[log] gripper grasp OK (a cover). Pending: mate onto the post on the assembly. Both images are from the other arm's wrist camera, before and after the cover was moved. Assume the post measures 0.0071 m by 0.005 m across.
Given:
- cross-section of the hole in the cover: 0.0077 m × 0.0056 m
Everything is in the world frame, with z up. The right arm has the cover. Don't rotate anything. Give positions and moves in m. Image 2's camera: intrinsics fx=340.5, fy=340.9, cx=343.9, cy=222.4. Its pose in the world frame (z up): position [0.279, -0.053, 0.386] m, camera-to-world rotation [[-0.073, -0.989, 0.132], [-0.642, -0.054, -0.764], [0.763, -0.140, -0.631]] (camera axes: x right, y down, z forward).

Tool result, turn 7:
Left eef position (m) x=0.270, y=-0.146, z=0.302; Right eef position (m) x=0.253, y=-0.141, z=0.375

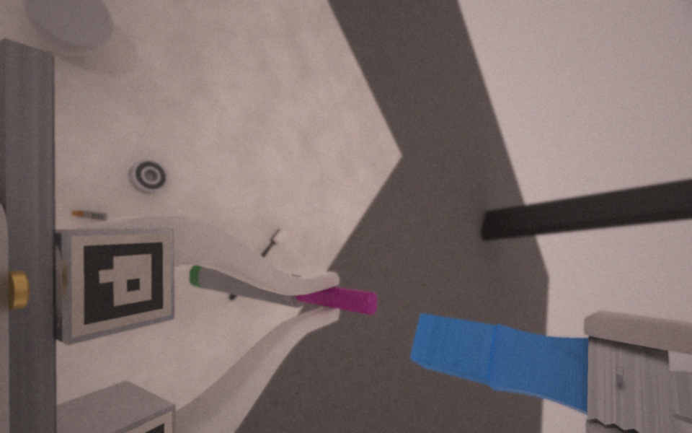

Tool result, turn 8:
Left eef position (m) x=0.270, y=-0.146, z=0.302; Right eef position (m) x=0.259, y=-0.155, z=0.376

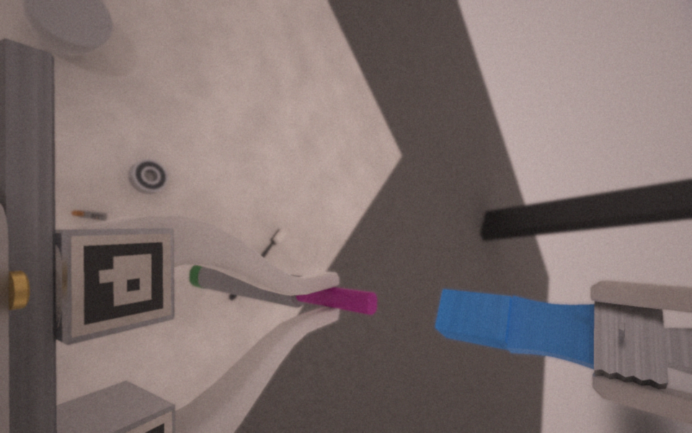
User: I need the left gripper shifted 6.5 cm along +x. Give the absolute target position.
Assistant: x=0.335, y=-0.146, z=0.302

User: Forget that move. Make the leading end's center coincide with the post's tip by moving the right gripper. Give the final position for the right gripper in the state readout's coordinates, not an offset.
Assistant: x=0.263, y=-0.144, z=0.358

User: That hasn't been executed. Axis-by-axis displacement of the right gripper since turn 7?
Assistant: x=0.006, y=-0.014, z=0.001
